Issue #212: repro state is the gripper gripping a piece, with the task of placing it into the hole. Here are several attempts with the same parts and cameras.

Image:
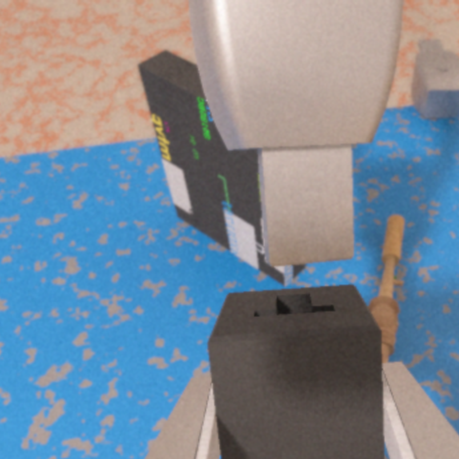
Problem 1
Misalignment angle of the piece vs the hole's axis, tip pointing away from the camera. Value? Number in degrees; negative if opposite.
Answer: 1
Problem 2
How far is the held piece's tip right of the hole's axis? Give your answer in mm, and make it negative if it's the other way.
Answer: 2.5
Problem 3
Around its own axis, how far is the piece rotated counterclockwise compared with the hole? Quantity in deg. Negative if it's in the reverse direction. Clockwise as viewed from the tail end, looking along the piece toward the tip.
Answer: 12
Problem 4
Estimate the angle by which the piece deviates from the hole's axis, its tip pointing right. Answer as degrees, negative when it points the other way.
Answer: -1
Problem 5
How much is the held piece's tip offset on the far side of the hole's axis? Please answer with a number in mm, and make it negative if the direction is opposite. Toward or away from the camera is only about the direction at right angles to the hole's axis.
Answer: -8.2
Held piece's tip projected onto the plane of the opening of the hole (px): (305, 312)

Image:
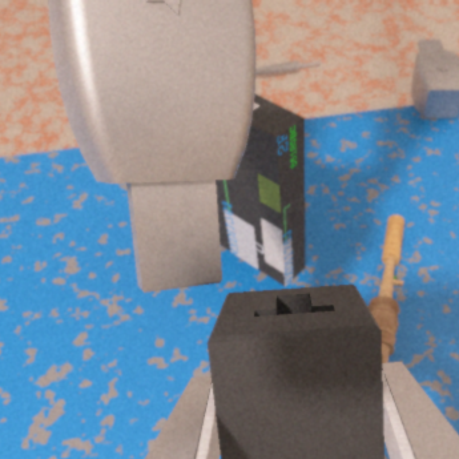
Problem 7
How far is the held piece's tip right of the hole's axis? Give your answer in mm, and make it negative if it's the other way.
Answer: -25.9
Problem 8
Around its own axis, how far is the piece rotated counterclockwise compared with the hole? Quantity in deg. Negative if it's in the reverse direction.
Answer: 25
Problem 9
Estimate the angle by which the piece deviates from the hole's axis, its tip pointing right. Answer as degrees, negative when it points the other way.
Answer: -2
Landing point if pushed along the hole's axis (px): (178, 311)
